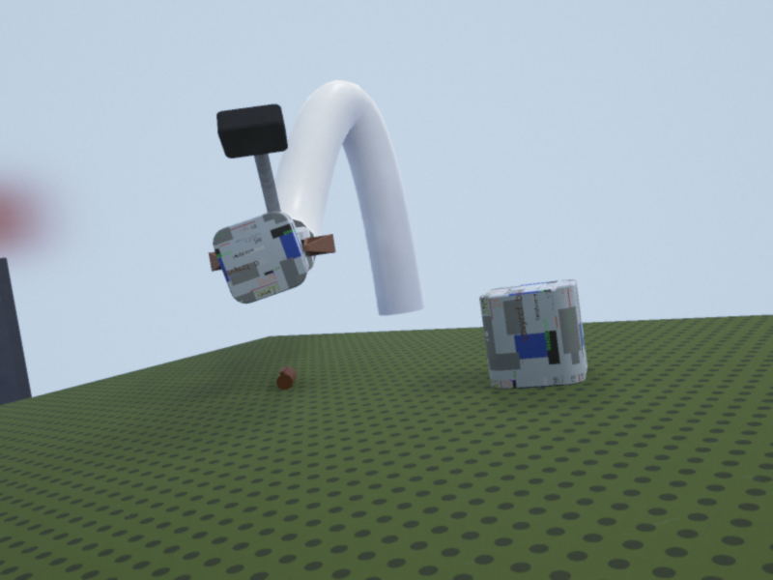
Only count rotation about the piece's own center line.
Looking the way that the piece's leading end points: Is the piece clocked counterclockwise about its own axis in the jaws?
no
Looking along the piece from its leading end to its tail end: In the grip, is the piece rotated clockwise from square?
no
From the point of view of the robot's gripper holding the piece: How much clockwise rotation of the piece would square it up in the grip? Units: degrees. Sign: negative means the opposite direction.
-11
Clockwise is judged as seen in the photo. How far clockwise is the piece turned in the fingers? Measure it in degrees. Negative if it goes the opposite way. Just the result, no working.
-11
